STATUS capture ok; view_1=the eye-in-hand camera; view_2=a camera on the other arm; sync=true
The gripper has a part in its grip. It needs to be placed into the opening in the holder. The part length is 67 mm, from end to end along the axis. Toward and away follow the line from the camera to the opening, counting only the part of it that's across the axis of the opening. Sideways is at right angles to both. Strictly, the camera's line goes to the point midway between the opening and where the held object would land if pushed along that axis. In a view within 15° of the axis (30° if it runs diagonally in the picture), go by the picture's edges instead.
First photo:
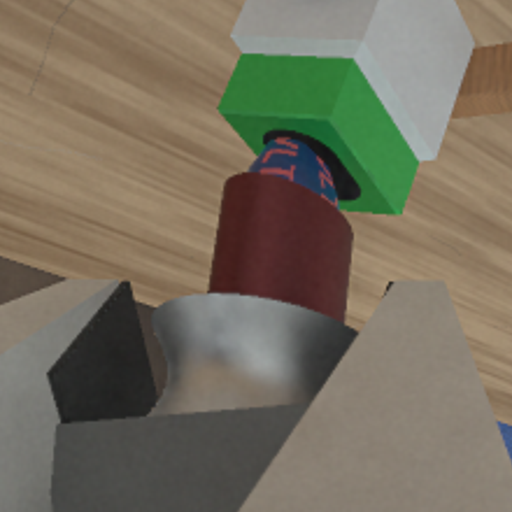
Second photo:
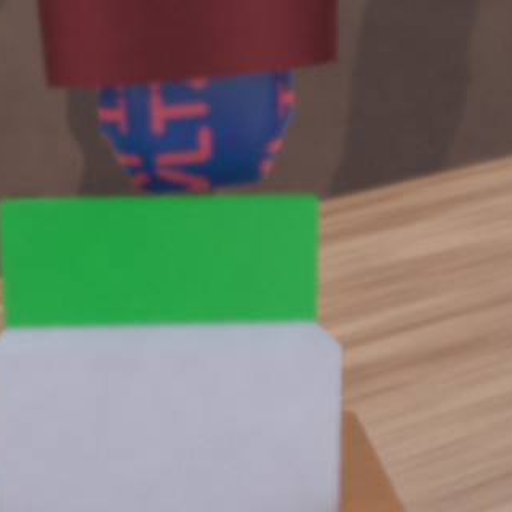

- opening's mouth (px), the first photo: [313, 167]
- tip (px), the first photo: [298, 159]
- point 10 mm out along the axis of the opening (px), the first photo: [288, 230]
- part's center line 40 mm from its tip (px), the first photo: [261, 450]
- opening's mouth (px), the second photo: [154, 199]
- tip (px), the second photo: [200, 182]
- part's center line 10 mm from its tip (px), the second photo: [192, 51]
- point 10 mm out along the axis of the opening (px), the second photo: [151, 70]
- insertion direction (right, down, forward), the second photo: [0.02, 0.98, 0.21]
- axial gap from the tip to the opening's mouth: 1.3 mm
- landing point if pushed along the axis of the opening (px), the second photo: [201, 198]
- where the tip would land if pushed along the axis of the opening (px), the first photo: [301, 151]
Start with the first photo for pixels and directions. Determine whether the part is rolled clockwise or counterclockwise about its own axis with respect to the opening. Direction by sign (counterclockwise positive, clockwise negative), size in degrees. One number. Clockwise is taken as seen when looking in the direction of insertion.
2
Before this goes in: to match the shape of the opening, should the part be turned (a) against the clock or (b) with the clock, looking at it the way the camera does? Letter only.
b
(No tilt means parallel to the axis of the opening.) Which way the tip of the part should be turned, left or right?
It should be turned to the right.
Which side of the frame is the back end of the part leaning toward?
Right
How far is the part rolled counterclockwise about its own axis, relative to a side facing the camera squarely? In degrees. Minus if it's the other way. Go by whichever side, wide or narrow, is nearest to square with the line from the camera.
33
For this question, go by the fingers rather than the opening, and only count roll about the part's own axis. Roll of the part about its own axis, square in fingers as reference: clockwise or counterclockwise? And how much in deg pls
counterclockwise, 15°
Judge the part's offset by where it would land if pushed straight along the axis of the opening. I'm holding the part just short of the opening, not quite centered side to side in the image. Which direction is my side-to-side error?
Leftward.
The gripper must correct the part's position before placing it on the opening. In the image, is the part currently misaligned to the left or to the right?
To the left
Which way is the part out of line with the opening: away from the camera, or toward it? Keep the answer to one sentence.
It is out of line toward the camera.
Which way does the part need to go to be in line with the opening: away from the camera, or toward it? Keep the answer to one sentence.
It needs to go away from the camera.
